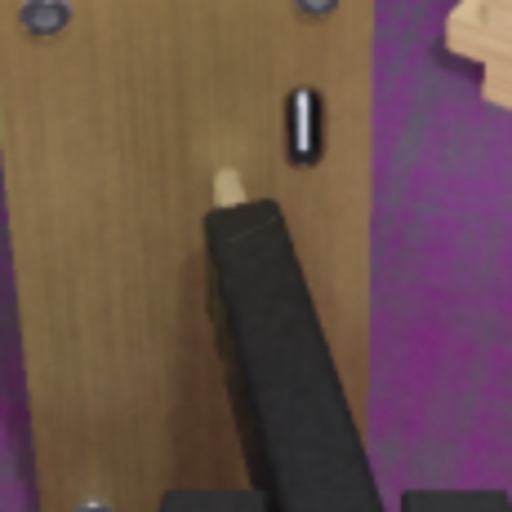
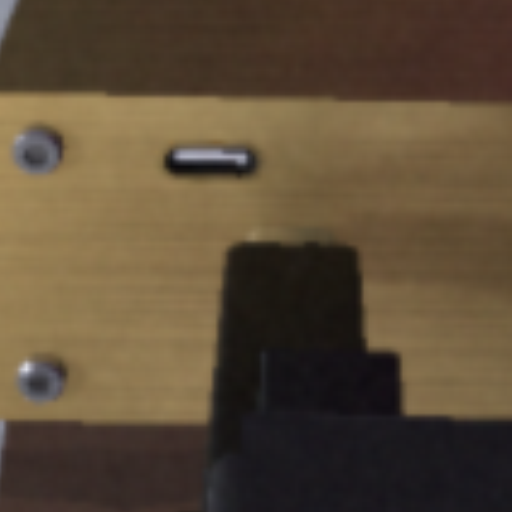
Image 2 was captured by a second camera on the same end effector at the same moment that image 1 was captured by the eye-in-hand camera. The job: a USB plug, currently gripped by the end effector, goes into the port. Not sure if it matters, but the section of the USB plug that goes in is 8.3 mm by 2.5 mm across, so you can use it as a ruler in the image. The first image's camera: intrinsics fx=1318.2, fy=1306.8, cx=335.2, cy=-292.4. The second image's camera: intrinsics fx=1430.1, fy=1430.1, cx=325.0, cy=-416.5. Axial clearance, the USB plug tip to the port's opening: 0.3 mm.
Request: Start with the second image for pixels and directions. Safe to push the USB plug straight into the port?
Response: No. Swing the USB plug's tail end 8 degrees away from the viewer, pivoting on its tip. Shift the USB plug 0.82 cm to the left and 0.76 cm toward the viewer. Then push it straight in.
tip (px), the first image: [226, 200]
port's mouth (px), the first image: [304, 128]
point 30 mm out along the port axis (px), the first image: [347, 375]
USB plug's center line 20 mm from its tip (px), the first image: [272, 357]
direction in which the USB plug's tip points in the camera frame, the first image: [-0.27, -0.35, 0.90]
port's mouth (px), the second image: [210, 161]
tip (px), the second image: [291, 238]
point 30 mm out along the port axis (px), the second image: [182, 409]
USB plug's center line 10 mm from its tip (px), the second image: [291, 299]
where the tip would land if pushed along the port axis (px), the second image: [291, 236]
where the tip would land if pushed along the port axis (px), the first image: [226, 198]

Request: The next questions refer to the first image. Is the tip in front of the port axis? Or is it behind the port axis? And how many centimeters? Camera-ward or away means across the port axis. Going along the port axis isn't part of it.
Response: behind, 0.72 cm

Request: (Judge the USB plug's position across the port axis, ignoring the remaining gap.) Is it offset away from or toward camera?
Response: Away
